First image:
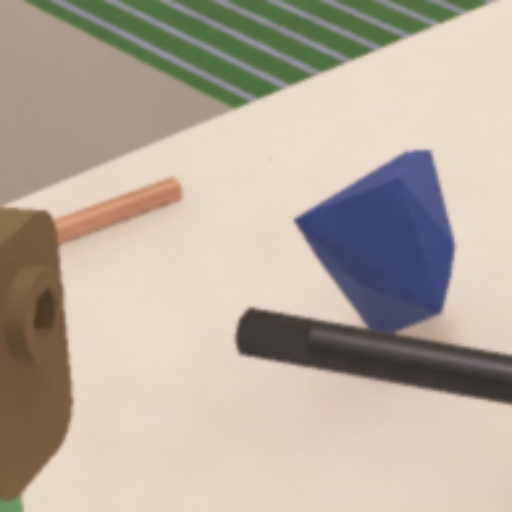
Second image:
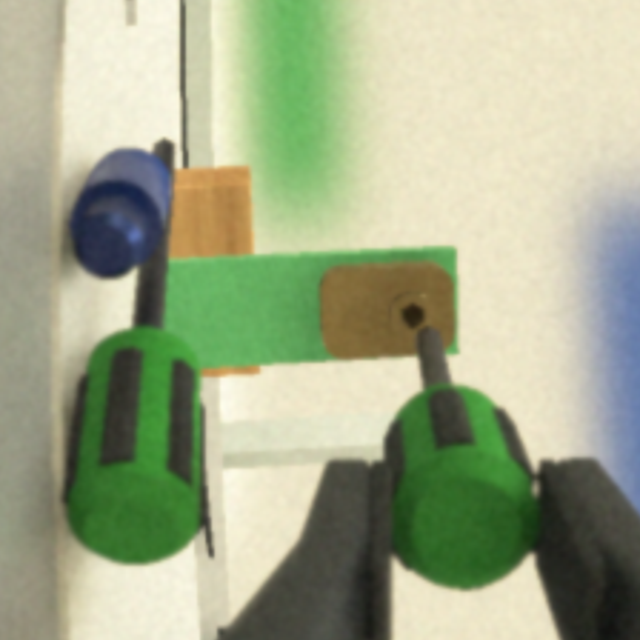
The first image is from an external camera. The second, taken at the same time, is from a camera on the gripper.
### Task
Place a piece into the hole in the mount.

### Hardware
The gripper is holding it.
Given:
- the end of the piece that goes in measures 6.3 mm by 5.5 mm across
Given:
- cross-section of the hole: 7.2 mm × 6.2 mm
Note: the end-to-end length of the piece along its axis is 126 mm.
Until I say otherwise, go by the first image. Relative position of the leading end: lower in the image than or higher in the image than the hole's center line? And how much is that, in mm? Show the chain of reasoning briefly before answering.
Leading end at [241, 330], hole at [45, 313]
Gap along the axis ≈ 27.2 mm
Pushed straight in, it lands at [45, 313]
Its miss has a component of 0.1 px up in the image
Scale that way ≈ 7.66 px/mm
Offset = 0.1 / 7.66 = 0.0 mm
Final answer: 0.0 mm
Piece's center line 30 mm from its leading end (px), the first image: [463, 371]
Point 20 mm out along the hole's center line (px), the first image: [189, 326]
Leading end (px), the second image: [427, 337]
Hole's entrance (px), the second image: [412, 316]
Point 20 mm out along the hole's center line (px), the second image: [423, 331]
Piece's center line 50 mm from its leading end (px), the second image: [438, 389]
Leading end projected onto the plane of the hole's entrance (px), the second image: [412, 316]
